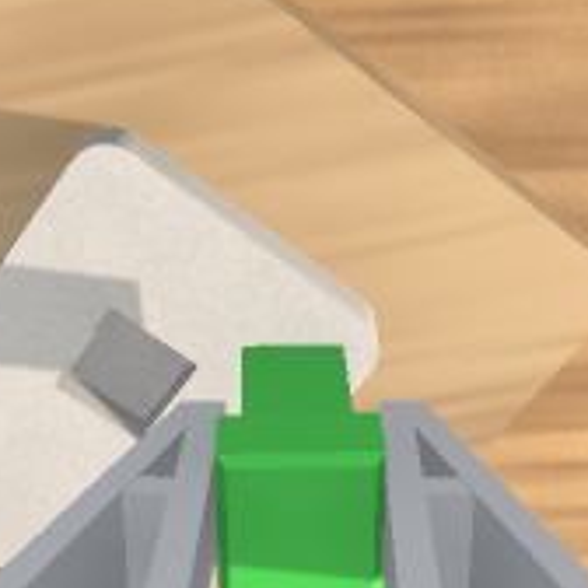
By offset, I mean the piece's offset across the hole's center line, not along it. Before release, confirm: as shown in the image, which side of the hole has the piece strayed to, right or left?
Right
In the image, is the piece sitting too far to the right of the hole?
Yes
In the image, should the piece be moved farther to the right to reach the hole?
No
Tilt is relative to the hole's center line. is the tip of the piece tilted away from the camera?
no
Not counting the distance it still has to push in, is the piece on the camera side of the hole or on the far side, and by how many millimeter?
On the camera side, 6 mm.
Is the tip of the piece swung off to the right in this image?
No.
